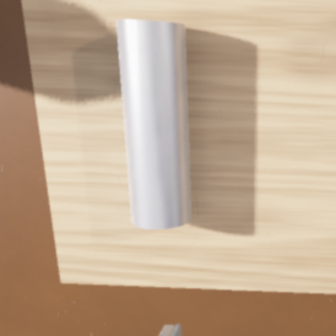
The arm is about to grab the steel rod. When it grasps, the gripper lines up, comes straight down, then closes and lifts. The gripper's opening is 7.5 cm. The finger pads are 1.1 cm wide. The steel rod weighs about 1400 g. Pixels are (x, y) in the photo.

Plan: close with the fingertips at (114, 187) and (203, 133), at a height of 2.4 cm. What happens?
It slips out of the fingers as they lift.
